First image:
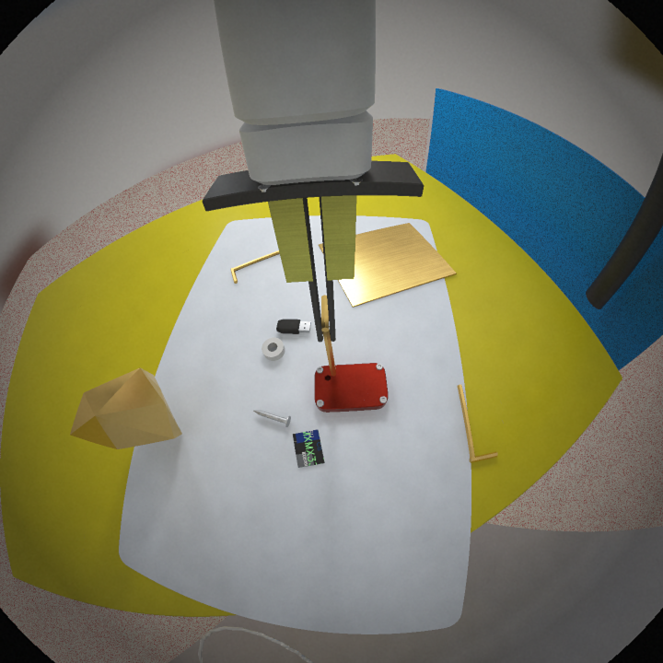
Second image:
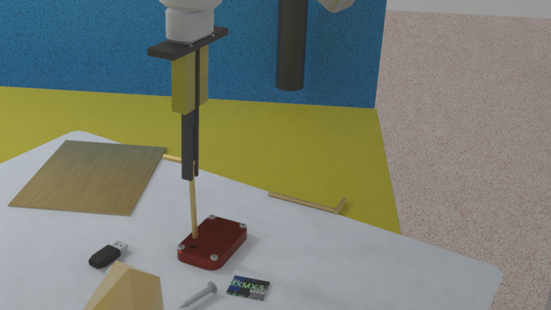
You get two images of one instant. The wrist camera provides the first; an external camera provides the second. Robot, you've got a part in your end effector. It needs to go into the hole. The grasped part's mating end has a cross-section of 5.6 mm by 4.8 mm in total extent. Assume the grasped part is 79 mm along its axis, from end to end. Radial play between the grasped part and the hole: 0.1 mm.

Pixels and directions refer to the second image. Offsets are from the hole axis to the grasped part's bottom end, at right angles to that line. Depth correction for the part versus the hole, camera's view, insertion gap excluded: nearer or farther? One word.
nearer
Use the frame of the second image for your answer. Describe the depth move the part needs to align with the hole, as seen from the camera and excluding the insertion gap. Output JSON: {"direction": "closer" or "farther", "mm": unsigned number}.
{"direction": "closer", "mm": 6}
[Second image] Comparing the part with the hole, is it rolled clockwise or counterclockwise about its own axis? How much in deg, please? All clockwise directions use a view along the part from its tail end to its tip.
Unclear from this view: somewhere between 34° clockwise and 7° counterclockwise. I'd look again from closer, or from another side.
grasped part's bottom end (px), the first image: (333, 373)
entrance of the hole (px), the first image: (327, 377)
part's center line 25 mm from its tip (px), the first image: (331, 361)
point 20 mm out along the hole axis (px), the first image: (326, 368)
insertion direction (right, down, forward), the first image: [0.06, 0.54, 0.84]
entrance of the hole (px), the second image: (192, 246)
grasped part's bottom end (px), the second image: (195, 237)
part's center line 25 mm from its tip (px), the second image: (193, 213)
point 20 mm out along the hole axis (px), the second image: (192, 227)
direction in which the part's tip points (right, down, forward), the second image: [-0.01, 0.89, 0.46]
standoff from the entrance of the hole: 6 mm
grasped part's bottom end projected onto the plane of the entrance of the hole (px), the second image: (195, 242)
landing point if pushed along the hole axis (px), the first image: (334, 376)
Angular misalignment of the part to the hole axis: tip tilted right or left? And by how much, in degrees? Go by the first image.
right, 1°
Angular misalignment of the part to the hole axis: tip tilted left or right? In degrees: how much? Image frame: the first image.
right, 1°
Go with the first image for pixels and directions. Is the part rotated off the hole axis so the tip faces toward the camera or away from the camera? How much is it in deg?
toward, 1°
